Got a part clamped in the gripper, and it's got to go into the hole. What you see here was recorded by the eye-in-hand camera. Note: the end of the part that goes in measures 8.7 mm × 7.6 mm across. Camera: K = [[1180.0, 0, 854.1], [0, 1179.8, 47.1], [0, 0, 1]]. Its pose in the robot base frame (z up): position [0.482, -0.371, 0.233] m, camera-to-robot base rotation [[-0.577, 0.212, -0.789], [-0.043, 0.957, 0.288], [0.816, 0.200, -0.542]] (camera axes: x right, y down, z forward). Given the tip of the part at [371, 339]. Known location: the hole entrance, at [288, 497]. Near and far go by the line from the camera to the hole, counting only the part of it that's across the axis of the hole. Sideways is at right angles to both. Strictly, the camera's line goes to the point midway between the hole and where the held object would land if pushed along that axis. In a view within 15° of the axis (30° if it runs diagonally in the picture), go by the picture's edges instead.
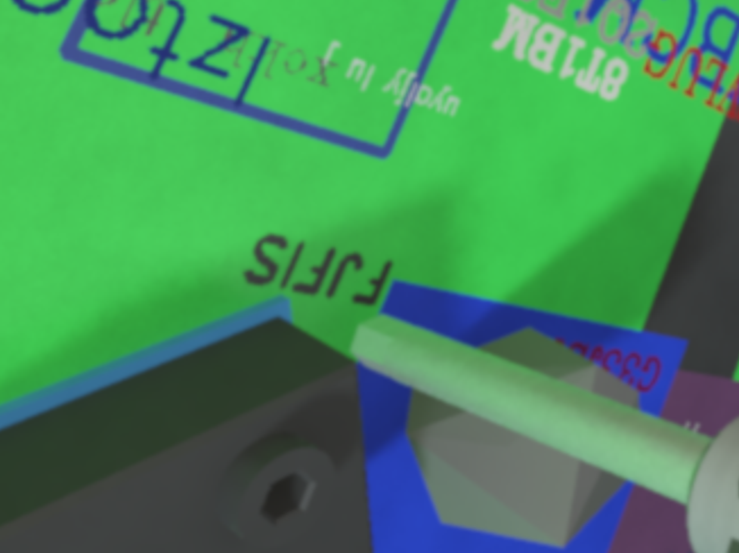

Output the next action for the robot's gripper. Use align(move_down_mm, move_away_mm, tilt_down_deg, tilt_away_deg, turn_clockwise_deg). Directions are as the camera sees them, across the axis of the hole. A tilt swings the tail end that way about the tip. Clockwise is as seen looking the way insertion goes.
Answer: align(28.3, 32.4, 4, 4, 1)
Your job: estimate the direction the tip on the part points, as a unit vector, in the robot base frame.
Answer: [0.01, 0.10, -0.99]
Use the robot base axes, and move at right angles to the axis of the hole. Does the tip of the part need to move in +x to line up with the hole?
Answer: yes
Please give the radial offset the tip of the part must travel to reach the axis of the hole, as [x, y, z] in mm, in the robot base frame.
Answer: [2.9, 42.9, 0.0]
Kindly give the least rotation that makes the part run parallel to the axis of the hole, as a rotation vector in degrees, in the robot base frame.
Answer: [-6, 0, 0]
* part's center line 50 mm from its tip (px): [576, 421]
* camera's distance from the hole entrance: 26.2 cm
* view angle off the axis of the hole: 43 degrees
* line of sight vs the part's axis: 38 degrees
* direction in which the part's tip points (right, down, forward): [-0.82, -0.10, 0.56]
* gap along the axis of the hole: 28 mm
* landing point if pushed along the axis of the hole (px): [281, 288]
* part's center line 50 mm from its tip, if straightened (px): [576, 454]
